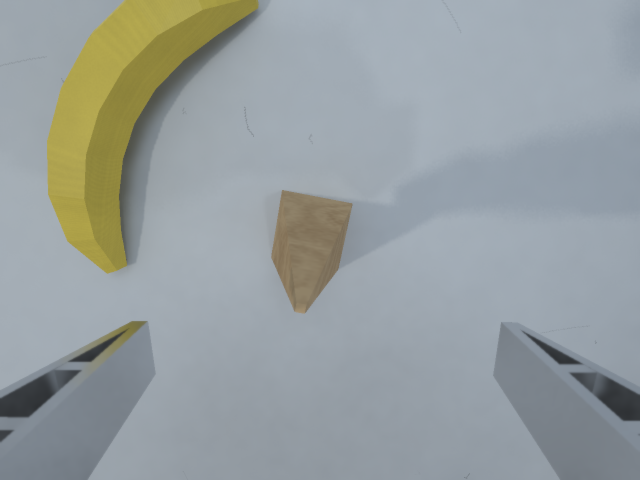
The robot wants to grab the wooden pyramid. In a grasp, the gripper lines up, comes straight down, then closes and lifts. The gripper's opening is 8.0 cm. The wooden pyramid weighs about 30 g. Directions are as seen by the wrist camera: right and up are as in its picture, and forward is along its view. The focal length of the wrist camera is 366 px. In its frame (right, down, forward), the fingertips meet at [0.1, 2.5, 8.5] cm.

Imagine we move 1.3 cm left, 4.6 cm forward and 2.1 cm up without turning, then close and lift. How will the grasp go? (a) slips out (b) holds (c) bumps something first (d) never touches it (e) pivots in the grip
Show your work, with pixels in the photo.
Open fingertips: [173, 251] and [397, 252]
Their height above the table: 7.0 cm
Way in: clear.
The fingers overlap it by 1.5 cm from their tips.
Width at the pads: 1.3 cm
Once gripped, the pads press on it about 15° from head-on.
Weight: about 30 g
Center of mass: [309, 244], 0.5 cm horizontally from the middle of where it's gripped
The pads can hold that.
Answer: b

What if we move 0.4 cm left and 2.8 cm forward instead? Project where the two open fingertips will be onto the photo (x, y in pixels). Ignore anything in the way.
[179, 321] and [438, 322]

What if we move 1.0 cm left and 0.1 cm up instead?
[108, 341] and [453, 343]
